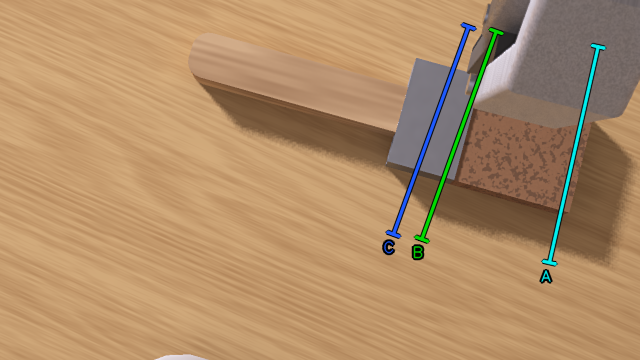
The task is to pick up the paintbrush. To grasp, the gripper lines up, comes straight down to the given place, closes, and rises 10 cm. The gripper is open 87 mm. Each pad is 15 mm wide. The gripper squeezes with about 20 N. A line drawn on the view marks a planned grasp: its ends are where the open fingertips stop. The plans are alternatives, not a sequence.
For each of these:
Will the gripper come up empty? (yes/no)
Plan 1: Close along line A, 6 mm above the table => no
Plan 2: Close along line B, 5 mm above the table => no
